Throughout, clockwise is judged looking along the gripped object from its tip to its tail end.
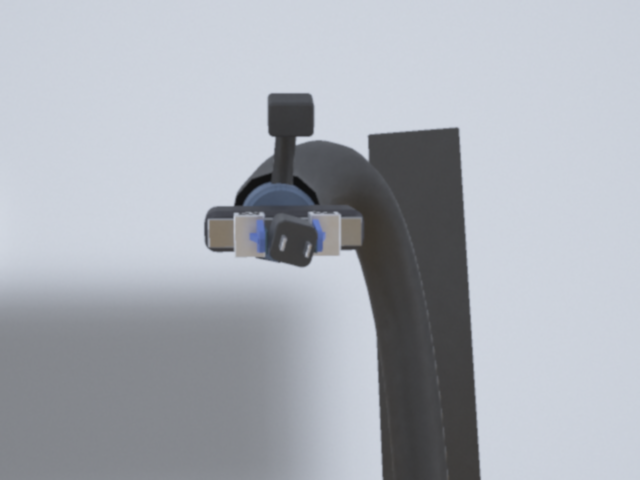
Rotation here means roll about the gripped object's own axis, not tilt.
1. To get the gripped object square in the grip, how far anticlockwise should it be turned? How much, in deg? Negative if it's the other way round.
+15.6
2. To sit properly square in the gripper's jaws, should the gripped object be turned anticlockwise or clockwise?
Anticlockwise
